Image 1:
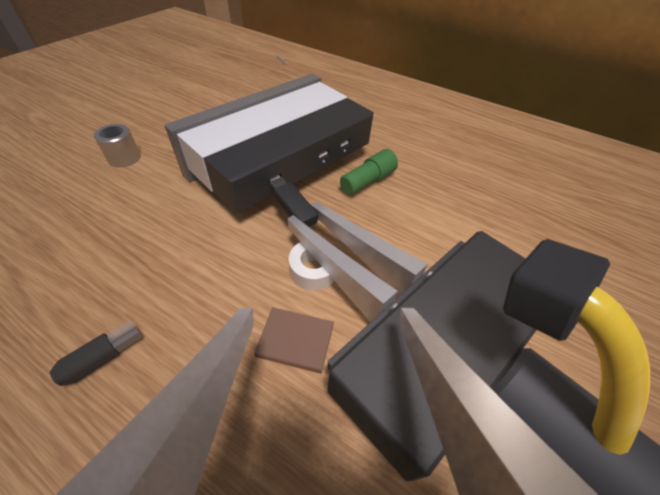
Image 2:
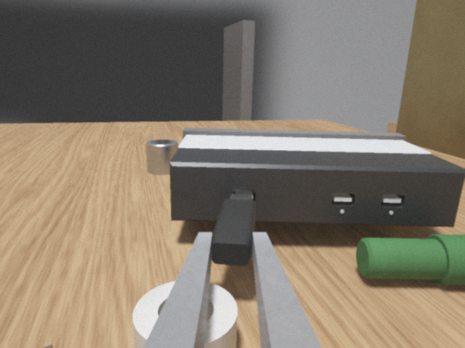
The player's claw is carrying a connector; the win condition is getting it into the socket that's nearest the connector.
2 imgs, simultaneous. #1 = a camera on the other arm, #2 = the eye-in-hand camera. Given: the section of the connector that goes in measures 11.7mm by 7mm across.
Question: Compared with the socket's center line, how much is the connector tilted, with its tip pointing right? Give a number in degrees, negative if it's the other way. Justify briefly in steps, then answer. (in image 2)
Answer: Tip at (241, 200)
30 mm back along its center line: (235, 229)
If it were straight, that would be at (242, 223)
The difference has a component of 8.0 px left
At about 2.2 px/mm, that's 8.0 / 2.2 = 3.6 mm
Its rear end leans asin(3.6 / 30) = 7° that way, so its tip points right
Final answer: 7

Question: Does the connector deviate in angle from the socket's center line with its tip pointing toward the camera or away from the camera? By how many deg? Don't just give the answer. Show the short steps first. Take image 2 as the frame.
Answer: If it were straight, the connector would be seen about 21° from end-on
It's seen about 27° from end-on
Its rear end leans 27 - 21 = 6° away from the camera, so its tip points toward the camera
Final answer: 6° toward

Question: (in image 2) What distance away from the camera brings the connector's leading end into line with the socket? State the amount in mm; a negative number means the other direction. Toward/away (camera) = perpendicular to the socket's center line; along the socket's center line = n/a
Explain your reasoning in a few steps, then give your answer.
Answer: Image 2: tip at (241, 200), socket at (244, 197)
Image 1: tip at (275, 182), socket at (275, 179)
Let g be the gap along the axis, d the offset away from image 2's camera, and s the offset to the right in image 2
s ≈ -1.6 mm
In image 2 it looks 1.1 mm out along the axis: 0.35 g + 0.94 d + 0.01 s = 1.1
In image 1 it looks 1.3 mm out along the axis: 0.76 g + 0.57 d + 0.32 s = 1.3
Solving: g = 2.1 mm, d = 0.4 mm
Final answer: -0.4

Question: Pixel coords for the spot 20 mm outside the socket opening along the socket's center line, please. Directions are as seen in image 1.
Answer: (291, 191)

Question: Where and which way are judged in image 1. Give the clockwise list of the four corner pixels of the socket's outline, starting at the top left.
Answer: (269, 178), (281, 172), (282, 180), (270, 186)

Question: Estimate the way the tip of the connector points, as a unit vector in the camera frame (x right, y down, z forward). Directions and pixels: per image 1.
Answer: [-0.58, -0.71, 0.40]

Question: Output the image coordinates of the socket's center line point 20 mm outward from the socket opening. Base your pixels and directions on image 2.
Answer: (245, 212)

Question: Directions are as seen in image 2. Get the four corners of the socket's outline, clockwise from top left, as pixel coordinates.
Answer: (232, 190), (255, 191), (255, 204), (232, 203)

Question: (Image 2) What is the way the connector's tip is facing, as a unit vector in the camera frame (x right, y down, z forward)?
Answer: [0.11, -0.38, 0.92]

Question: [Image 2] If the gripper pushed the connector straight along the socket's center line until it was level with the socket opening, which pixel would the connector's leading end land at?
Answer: (241, 198)

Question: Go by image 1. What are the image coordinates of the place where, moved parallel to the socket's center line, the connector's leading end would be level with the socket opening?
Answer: (274, 180)

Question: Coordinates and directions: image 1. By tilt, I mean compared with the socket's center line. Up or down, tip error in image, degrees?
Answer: Up 9°

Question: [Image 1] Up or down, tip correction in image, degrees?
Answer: Down 9°

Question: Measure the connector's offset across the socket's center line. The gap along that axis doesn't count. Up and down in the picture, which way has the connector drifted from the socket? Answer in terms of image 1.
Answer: Down

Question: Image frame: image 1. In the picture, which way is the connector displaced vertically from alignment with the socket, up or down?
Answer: Down
